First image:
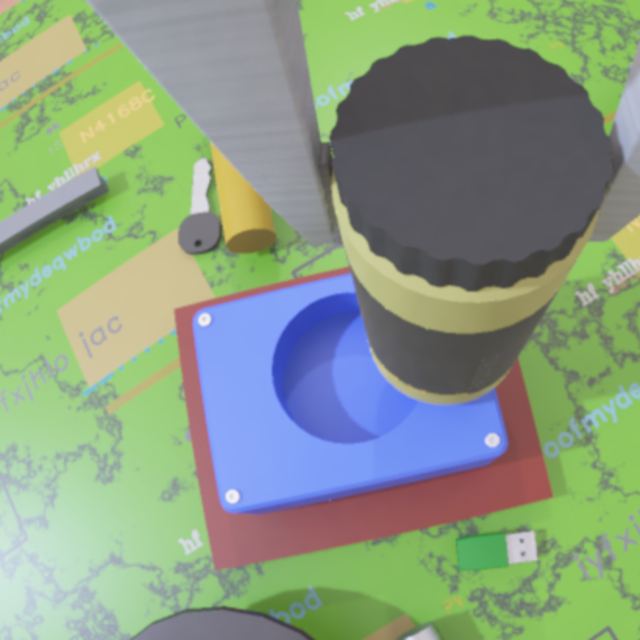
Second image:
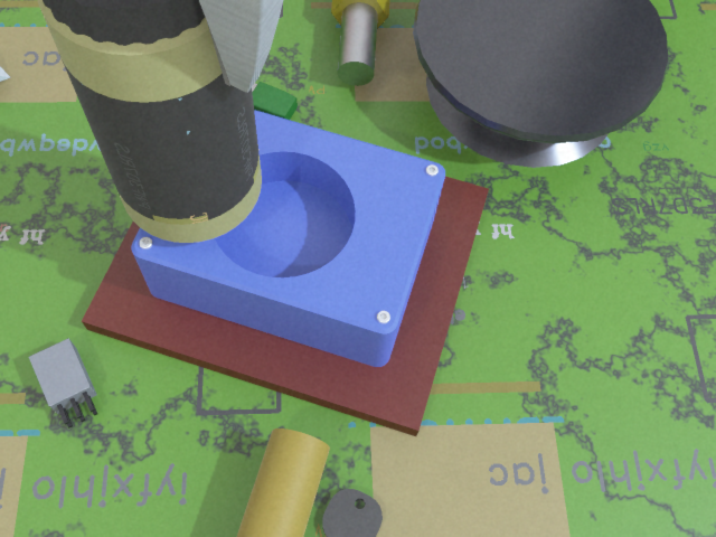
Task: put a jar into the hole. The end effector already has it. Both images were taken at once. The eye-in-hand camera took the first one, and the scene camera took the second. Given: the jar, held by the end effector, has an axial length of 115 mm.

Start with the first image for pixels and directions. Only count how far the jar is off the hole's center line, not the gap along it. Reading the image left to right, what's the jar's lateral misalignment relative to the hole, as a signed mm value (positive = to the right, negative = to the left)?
+34.1 mm
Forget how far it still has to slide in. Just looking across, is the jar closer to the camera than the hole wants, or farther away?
farther away
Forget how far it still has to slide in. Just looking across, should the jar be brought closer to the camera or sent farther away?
closer
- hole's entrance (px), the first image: (348, 365)
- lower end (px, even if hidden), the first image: (444, 331)
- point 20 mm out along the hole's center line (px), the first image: (342, 350)
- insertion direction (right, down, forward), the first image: [0.01, 0.18, 0.98]
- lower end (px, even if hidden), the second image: (192, 183)
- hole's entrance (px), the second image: (282, 212)
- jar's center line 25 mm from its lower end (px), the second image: (182, 145)
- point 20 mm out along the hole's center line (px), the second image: (280, 184)
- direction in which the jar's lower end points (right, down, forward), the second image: [-0.04, 0.44, 0.90]
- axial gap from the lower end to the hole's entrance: 6.3 mm
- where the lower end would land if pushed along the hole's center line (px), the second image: (194, 192)
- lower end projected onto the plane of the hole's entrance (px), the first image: (443, 336)
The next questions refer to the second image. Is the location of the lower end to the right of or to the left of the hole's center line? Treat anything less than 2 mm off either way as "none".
left
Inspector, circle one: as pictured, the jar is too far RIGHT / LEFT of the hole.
Left
